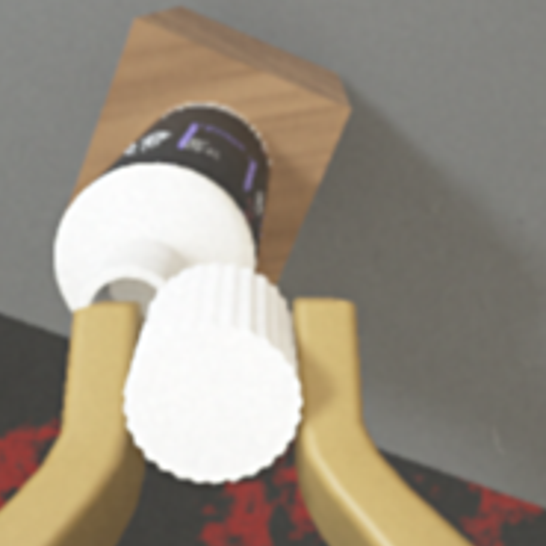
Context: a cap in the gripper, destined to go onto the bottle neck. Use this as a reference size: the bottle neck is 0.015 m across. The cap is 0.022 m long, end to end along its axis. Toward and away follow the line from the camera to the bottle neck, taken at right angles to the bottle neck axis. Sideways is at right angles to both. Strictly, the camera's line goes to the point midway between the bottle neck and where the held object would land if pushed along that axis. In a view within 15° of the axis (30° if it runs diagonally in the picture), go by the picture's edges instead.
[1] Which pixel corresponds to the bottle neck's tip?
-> (129, 315)
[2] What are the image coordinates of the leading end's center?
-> (220, 332)
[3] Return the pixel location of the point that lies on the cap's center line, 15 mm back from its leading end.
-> (215, 379)
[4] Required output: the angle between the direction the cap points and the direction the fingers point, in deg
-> 40.9
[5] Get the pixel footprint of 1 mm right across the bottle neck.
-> 6.9
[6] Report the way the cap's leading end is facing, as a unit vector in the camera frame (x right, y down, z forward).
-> [-0.09, -0.32, 0.94]
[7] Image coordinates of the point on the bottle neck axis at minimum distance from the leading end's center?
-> (114, 344)
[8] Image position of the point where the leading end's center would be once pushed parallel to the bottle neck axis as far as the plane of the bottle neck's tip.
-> (226, 304)
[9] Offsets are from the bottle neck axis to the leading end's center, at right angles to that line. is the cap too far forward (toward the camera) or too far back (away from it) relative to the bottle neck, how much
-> too far forward, 6.8 mm
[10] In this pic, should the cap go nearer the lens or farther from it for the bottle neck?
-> Farther
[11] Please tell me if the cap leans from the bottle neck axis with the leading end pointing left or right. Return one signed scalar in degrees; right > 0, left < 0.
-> -2.9
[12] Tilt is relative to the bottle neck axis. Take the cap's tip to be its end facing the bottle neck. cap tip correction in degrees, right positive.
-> 2.9
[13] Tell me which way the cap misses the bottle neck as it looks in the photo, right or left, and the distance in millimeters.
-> Right, 12.8 millimeters
